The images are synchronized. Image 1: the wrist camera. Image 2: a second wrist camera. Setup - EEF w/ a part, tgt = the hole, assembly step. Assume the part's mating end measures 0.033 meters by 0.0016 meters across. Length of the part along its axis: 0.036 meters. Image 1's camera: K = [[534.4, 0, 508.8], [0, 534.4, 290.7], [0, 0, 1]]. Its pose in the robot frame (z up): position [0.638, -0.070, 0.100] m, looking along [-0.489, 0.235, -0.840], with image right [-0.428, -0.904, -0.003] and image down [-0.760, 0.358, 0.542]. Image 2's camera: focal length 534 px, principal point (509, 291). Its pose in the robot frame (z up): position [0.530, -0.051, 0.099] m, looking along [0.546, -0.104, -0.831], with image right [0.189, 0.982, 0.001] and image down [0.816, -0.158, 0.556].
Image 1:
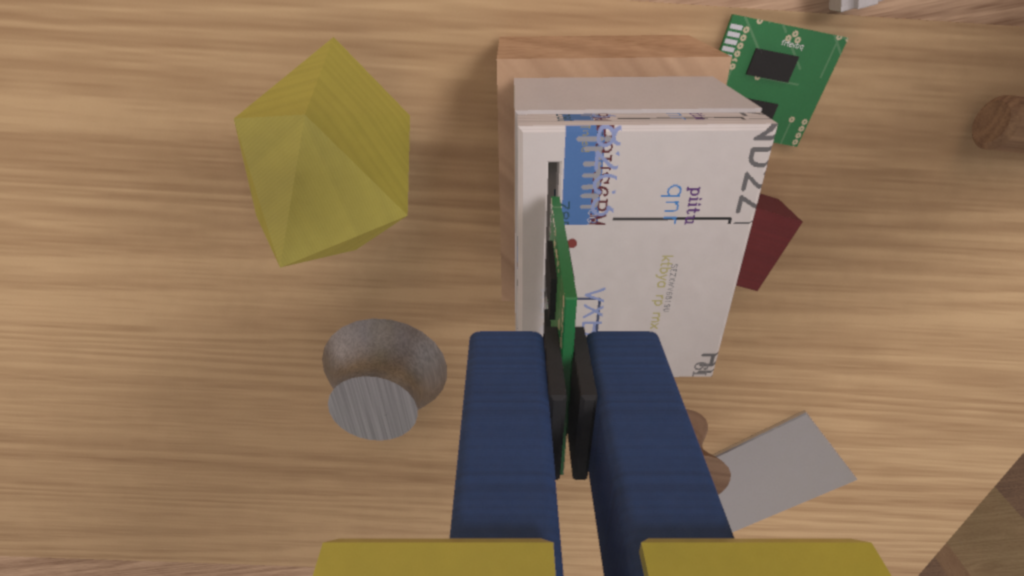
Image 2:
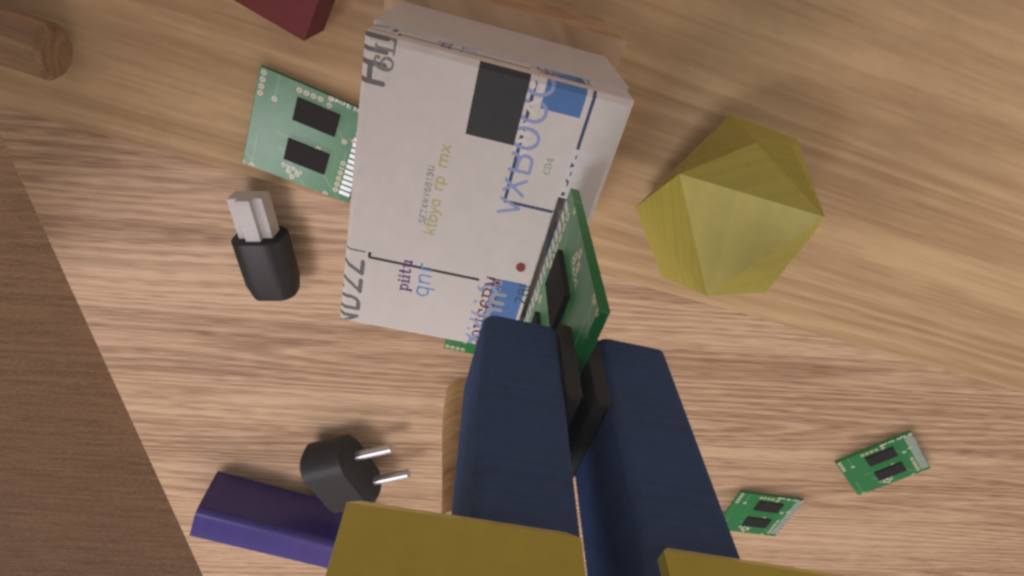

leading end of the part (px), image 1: (551, 274)
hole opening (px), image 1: (551, 243)
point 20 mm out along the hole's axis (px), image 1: (558, 297)
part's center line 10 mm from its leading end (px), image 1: (554, 300)
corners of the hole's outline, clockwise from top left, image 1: (548, 162), (559, 162), (553, 310), (543, 310)
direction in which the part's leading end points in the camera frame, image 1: [0.02, -0.51, 0.86]
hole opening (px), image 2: (540, 270)
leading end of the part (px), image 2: (548, 263)
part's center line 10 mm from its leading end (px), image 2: (551, 292)
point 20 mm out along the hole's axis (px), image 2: (545, 329)
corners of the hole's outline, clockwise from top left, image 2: (558, 197), (569, 200), (524, 333), (515, 331)
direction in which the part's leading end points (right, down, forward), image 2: [-0.01, -0.59, 0.81]
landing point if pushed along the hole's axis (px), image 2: (546, 251)
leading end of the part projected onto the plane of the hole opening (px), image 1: (550, 263)
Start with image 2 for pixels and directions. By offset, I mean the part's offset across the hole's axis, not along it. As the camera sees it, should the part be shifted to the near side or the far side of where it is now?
the far side
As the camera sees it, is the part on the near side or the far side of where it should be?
the near side
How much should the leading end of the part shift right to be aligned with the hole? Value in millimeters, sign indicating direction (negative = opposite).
-1.7
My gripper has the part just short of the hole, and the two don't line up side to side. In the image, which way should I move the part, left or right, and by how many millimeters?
Left, 1.7 mm
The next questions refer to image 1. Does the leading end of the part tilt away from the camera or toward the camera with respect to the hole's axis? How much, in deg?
away, 2 degrees
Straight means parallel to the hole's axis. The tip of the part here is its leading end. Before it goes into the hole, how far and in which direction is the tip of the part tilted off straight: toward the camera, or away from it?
2° away from the camera
